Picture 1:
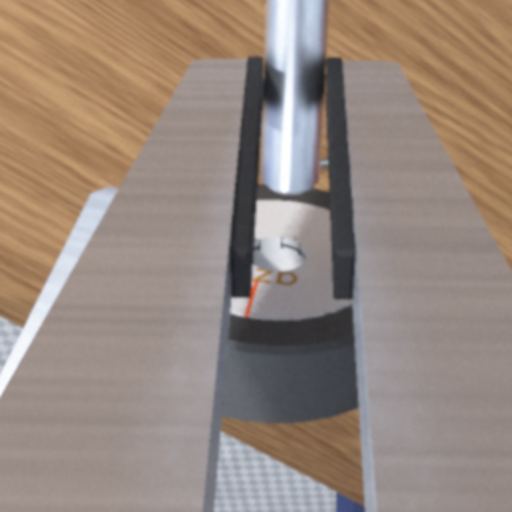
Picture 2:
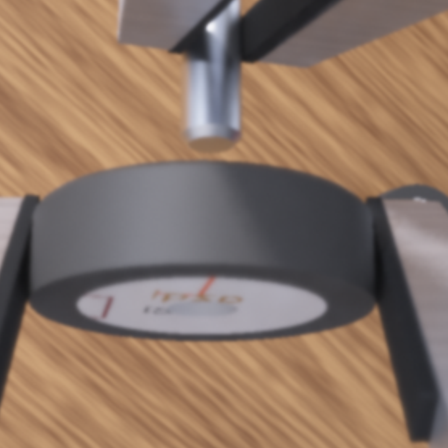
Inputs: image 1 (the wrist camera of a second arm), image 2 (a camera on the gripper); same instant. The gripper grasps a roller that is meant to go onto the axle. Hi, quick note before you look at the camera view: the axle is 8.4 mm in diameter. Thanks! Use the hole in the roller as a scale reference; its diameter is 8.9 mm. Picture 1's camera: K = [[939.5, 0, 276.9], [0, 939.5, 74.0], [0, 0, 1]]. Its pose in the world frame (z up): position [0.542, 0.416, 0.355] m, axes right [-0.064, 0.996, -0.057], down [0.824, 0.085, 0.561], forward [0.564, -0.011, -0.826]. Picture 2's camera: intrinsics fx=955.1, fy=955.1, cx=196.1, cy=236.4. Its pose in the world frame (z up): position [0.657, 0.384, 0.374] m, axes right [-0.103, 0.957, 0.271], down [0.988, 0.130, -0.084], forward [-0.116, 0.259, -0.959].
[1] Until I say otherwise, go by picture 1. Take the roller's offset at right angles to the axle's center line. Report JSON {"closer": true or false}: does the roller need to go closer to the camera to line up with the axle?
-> {"closer": false}
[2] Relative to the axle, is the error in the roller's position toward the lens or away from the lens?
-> Toward the lens
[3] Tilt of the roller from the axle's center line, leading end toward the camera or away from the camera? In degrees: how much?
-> 0.0°
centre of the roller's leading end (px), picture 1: (276, 253)
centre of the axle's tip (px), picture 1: (289, 183)
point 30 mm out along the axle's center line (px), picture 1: (281, 353)
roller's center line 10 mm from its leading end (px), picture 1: (273, 310)
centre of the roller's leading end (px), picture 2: (202, 219)
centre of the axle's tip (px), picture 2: (211, 144)
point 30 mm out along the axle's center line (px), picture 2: (210, 368)
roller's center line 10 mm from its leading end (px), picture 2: (201, 295)
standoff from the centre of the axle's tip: 11.0 mm
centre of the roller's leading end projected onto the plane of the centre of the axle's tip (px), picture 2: (203, 140)
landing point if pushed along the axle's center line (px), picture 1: (278, 187)
